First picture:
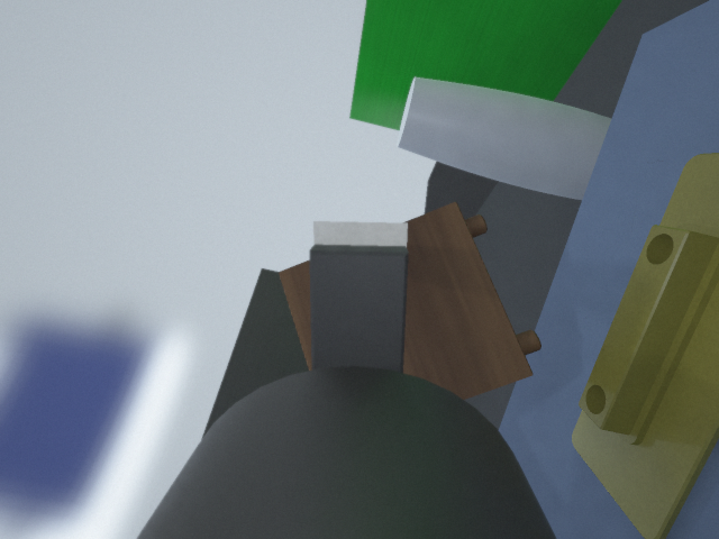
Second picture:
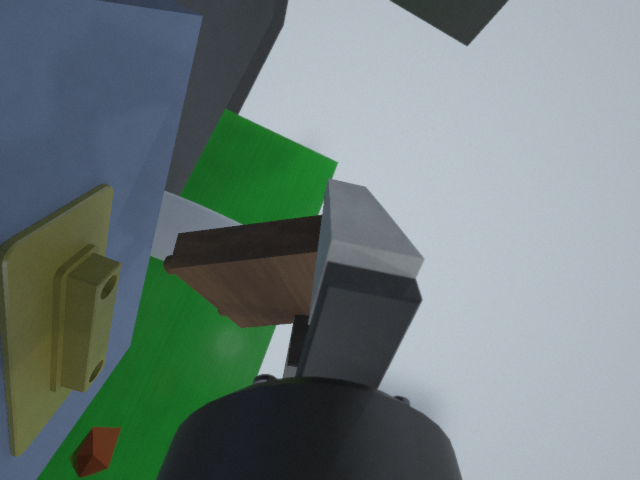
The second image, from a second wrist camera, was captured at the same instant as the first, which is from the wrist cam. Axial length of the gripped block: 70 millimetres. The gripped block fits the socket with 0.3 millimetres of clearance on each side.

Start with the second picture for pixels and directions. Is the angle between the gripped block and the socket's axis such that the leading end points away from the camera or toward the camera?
away

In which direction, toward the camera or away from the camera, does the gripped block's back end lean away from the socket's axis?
toward

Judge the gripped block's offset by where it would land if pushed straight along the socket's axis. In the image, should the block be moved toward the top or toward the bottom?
Bottom

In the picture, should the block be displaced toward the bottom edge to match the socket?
Yes

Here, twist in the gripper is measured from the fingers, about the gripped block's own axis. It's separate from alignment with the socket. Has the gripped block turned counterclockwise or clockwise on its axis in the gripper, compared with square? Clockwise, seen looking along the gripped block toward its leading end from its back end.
counterclockwise

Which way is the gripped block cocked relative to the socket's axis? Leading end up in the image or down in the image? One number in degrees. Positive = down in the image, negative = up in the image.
21.3

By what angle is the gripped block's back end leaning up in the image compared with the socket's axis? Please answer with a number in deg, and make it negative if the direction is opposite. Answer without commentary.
21.3

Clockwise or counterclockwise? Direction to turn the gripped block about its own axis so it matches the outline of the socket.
clockwise

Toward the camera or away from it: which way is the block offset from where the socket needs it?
Away

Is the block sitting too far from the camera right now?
Yes

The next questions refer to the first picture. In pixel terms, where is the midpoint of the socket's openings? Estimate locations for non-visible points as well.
[625, 328]

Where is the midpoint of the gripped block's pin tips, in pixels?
[509, 278]

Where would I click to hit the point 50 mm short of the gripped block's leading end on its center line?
[364, 333]

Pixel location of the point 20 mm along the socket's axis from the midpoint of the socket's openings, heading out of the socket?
[548, 311]

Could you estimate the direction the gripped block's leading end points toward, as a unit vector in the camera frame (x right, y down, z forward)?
[0.93, -0.36, -0.07]

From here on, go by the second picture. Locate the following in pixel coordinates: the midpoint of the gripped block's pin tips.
[197, 289]

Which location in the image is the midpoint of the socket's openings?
[102, 333]

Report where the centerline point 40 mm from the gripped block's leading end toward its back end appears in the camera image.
[296, 279]

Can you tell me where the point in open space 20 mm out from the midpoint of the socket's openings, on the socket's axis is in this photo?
[167, 354]

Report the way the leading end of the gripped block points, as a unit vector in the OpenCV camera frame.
[-0.98, 0.12, 0.13]

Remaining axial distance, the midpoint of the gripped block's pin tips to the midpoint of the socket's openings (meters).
0.0180 m

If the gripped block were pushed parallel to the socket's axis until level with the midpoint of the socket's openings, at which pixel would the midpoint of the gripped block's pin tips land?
[151, 272]

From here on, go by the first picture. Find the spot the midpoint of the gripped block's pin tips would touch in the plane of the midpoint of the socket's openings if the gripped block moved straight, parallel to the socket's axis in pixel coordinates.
[562, 290]

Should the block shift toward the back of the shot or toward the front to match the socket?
Toward the front
